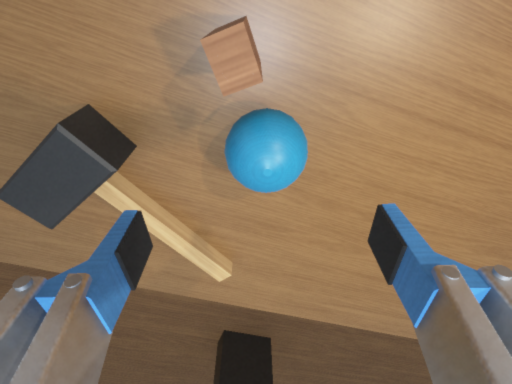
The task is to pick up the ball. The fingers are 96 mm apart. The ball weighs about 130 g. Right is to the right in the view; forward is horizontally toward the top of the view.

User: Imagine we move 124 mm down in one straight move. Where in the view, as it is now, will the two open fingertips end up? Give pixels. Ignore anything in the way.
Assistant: [196, 123] and [316, 119]

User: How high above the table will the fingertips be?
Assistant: 48 mm

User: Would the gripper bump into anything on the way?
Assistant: No.

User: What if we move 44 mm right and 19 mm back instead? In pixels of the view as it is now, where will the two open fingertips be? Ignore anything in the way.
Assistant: [250, 258] and [454, 254]

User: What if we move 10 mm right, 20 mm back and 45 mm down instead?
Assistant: [195, 202] and [354, 198]

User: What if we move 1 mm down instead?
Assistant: [148, 226] and [370, 221]

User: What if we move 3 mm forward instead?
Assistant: [146, 224] and [373, 218]

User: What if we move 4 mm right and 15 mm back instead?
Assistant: [164, 253] and [373, 248]

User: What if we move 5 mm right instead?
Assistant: [159, 228] and [383, 223]

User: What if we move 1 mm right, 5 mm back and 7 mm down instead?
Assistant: [157, 226] and [366, 221]

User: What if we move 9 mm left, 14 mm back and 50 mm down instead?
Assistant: [164, 189] and [322, 185]
